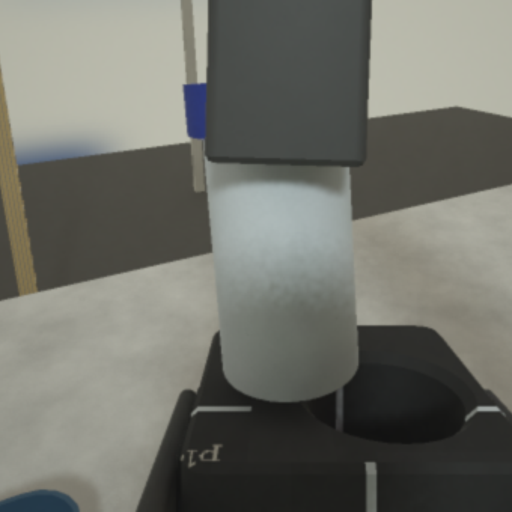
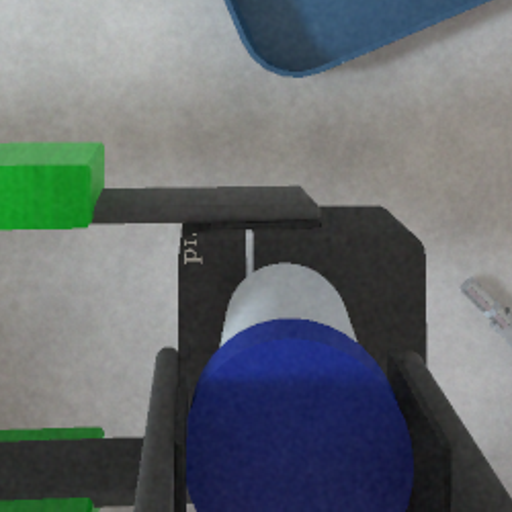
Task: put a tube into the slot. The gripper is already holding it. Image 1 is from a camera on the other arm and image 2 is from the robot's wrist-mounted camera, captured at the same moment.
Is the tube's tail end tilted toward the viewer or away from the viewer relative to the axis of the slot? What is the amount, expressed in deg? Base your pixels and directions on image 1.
6° toward

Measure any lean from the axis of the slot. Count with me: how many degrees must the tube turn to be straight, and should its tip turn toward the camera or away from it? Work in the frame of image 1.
6 degrees, toward the camera.

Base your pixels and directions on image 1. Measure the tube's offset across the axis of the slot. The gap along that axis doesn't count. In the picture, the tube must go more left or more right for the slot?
More right

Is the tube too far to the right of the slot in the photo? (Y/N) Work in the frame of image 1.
N

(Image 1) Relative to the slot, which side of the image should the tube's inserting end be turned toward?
Left
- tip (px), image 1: [290, 364]
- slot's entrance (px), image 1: [383, 389]
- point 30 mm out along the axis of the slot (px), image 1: [385, 238]
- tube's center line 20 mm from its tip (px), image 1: [284, 267]
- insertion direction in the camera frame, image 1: [0.00, 1.00, 0.05]
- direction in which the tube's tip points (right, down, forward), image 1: [0.07, 0.99, 0.14]
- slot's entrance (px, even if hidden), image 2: [280, 398]
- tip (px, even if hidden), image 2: [286, 324]
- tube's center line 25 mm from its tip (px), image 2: [289, 370]
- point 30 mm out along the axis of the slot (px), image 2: [298, 483]
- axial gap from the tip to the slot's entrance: 5 mm
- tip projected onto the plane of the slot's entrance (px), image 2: [284, 316]
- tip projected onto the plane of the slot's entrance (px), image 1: [290, 387]
